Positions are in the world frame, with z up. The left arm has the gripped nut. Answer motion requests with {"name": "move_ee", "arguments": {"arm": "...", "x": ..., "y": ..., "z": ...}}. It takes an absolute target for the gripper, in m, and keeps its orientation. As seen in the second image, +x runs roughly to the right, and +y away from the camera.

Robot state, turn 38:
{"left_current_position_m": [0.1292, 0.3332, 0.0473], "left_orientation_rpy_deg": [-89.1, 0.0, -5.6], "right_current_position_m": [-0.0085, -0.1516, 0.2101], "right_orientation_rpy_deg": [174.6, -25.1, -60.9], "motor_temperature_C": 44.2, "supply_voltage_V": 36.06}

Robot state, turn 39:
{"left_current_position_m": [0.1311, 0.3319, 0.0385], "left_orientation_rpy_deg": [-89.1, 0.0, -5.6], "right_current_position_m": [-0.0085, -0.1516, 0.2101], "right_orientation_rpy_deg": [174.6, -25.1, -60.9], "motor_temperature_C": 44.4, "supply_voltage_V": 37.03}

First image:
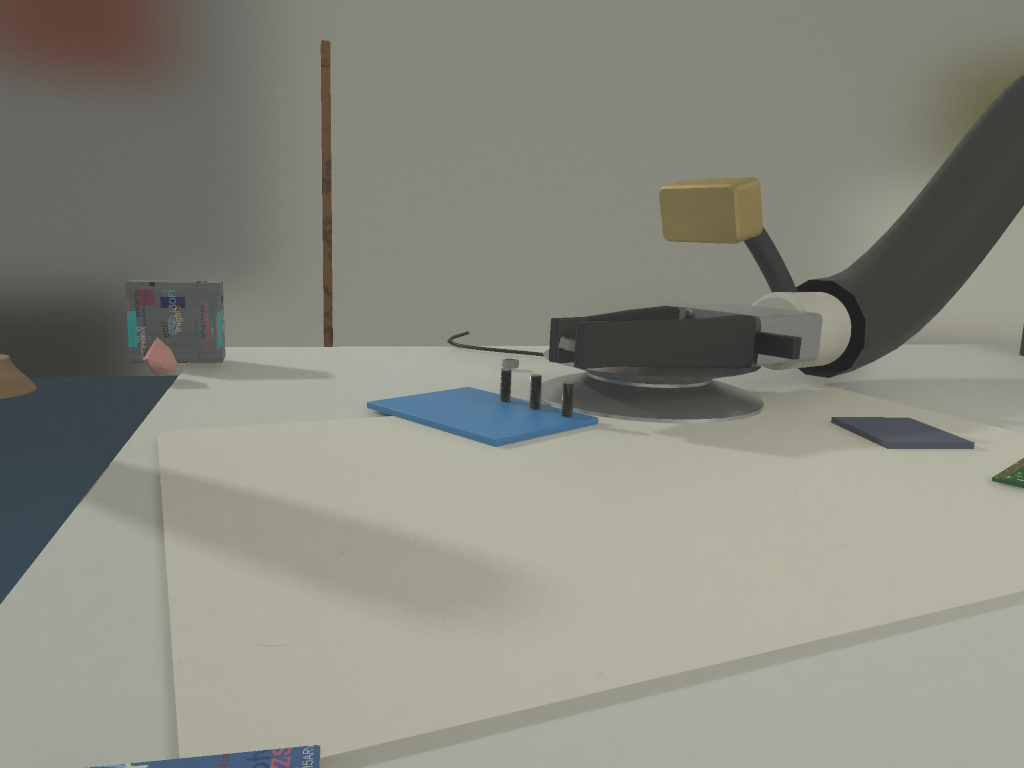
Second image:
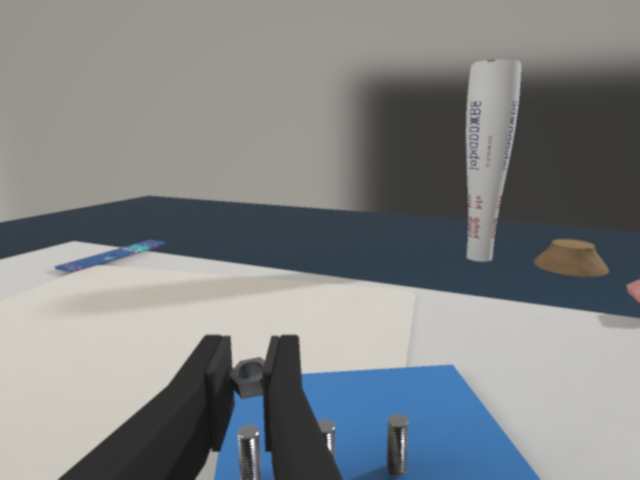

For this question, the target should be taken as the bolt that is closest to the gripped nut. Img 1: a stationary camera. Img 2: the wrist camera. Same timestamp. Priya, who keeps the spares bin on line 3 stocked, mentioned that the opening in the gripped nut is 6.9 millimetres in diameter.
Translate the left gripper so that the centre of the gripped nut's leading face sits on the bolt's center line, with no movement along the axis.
{"name": "move_ee", "arguments": {"arm": "left", "x": 0.1290, "y": 0.3337, "z": 0.0385}}
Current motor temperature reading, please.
44.4 C
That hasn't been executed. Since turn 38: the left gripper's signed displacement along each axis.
[0.0019, -0.0013, -0.0088]
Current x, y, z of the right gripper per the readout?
[-0.0085, -0.1516, 0.2101]
